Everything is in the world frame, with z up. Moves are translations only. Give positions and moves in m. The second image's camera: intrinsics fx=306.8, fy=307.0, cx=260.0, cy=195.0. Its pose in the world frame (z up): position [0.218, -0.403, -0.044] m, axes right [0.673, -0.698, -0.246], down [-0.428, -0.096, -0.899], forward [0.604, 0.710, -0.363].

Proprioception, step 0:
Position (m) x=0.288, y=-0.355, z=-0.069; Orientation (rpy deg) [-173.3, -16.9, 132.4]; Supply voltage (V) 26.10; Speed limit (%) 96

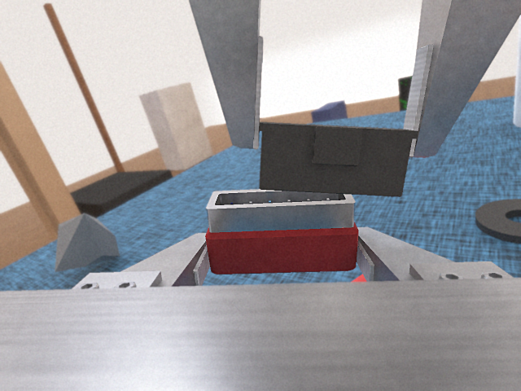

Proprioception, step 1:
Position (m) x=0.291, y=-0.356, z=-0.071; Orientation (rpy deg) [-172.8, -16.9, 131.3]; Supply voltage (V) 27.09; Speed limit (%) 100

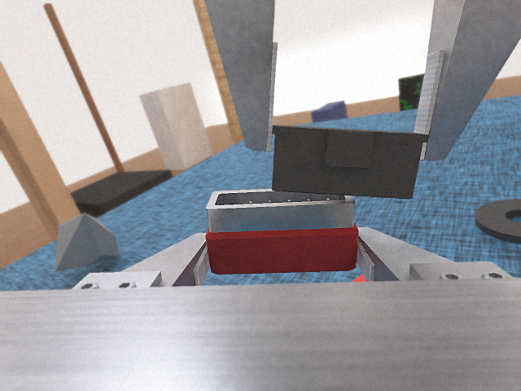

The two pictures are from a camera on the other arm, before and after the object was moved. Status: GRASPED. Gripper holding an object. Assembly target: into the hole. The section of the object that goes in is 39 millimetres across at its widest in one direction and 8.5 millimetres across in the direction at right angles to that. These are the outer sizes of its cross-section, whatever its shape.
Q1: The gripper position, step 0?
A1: x=0.288, y=-0.355, z=-0.069
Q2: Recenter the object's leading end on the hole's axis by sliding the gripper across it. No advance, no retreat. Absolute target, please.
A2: x=0.283, y=-0.340, z=-0.068
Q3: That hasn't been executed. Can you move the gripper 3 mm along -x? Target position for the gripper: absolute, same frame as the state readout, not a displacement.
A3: x=0.288, y=-0.356, z=-0.071
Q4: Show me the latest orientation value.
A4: [-172.8, -16.9, 131.3]
